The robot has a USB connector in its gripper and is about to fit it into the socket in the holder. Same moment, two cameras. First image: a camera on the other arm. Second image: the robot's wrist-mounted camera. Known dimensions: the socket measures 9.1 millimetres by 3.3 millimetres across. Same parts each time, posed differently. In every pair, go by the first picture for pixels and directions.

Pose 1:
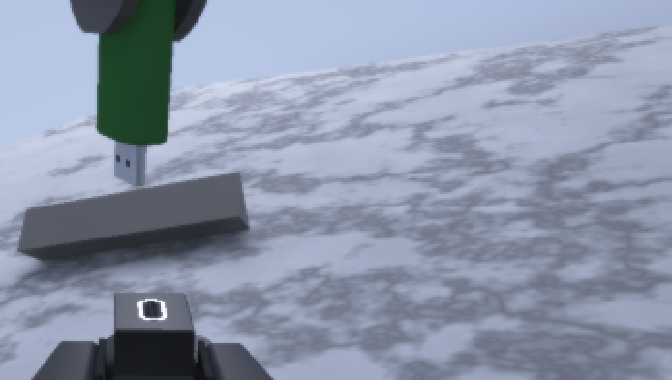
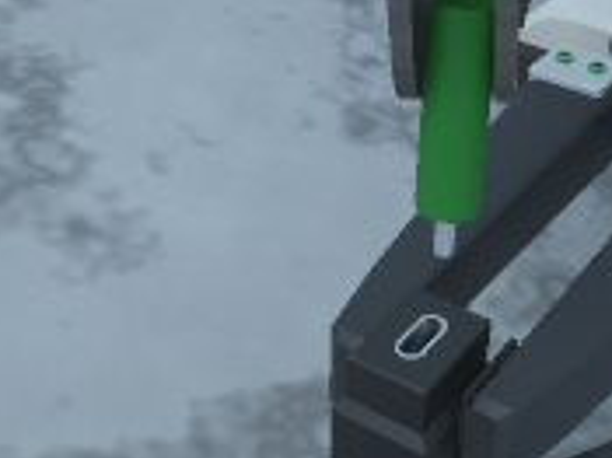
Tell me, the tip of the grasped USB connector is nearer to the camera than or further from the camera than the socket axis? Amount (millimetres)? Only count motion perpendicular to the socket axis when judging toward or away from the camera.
further, 3.4 mm
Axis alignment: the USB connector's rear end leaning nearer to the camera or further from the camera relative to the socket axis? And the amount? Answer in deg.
nearer, 3 deg
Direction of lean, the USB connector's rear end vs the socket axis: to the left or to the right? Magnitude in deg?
right, 2 deg
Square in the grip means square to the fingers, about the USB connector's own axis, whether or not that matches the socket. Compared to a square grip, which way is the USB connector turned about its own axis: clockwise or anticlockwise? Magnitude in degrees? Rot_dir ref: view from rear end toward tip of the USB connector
0 deg
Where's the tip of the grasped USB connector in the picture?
(129, 180)
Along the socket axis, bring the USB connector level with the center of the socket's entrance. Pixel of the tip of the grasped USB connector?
(127, 302)

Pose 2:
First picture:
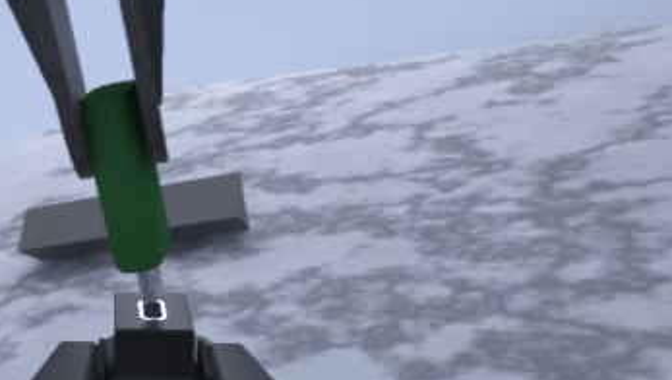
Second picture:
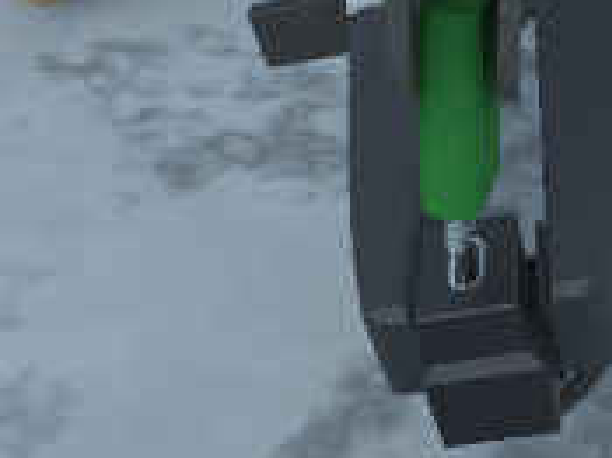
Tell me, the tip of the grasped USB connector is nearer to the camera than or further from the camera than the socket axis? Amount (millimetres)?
nearer, 1.5 mm
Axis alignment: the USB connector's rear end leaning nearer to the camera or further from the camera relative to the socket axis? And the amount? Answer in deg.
nearer, 4 deg
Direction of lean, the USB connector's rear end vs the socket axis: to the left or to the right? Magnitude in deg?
left, 13 deg
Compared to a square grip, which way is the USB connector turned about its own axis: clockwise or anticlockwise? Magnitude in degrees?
clockwise, 11 deg
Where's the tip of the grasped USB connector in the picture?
(153, 294)
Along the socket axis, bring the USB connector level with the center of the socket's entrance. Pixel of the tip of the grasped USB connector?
(152, 312)

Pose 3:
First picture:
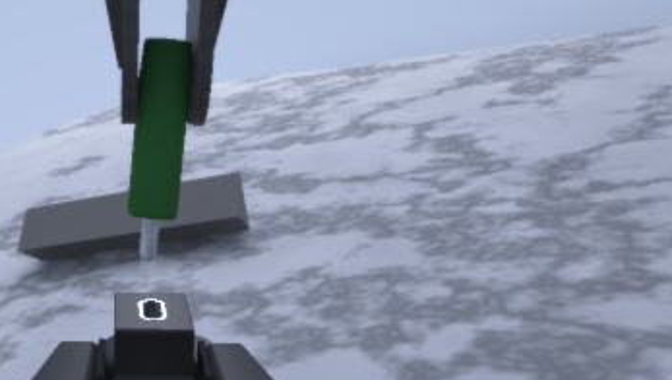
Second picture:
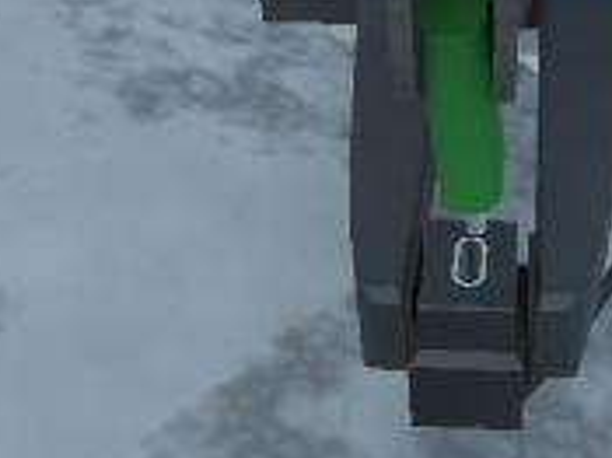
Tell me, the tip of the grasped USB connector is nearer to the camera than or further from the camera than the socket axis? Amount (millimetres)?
further, 0.8 mm
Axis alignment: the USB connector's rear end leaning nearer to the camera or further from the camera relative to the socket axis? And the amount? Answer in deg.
further, 7 deg
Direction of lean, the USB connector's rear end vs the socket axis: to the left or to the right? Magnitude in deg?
right, 4 deg
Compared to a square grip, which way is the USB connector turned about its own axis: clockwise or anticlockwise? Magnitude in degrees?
0 deg
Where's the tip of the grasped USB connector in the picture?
(147, 256)
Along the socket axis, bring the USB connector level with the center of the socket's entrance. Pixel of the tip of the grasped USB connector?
(146, 308)
